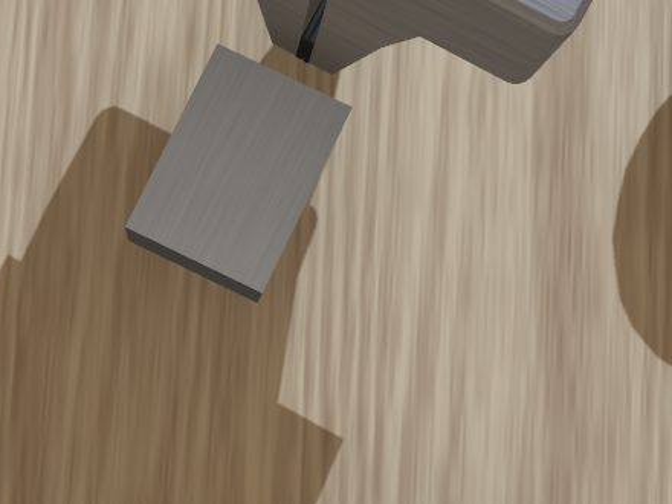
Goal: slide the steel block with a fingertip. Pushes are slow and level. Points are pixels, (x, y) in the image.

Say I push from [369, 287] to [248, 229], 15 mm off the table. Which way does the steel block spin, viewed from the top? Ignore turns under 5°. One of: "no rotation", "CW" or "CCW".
CW
